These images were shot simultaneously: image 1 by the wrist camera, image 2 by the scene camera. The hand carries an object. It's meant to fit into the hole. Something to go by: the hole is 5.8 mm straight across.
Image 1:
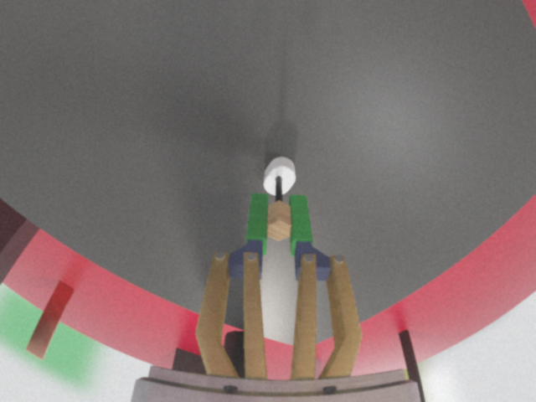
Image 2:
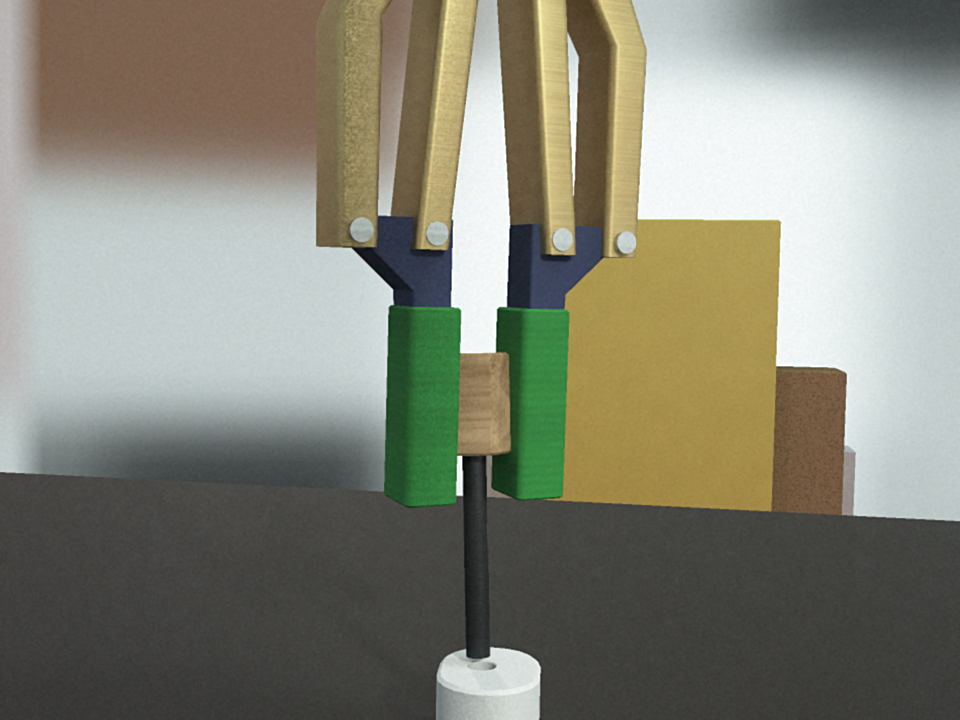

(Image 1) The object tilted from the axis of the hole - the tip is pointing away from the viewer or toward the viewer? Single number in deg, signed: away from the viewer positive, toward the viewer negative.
4
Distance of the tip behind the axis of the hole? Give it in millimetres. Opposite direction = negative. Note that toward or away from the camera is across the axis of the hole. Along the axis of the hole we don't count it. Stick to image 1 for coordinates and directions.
-1.7
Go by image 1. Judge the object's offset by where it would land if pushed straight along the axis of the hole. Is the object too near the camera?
Yes
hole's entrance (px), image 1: (278, 179)
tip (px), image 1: (278, 178)
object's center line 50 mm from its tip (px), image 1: (279, 218)
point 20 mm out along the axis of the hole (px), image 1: (278, 195)
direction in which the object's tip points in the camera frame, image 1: [0.03, -0.54, 0.84]
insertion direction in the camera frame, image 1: [0.03, -0.60, 0.80]
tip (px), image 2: (478, 655)
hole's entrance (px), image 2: (481, 665)
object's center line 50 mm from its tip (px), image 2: (473, 411)
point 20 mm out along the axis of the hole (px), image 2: (483, 568)
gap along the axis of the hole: 1.5 mm
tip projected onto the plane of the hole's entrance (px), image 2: (478, 662)
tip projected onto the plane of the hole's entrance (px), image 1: (278, 177)
